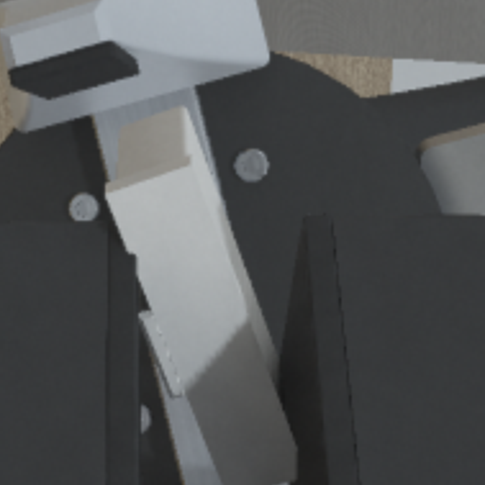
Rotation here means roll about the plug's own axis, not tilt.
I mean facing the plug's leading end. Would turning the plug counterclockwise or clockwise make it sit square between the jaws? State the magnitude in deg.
counterclockwise, 19.0°
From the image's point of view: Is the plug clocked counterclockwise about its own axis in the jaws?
yes
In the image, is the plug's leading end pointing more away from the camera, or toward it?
away
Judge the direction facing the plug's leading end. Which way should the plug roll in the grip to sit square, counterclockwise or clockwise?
counterclockwise
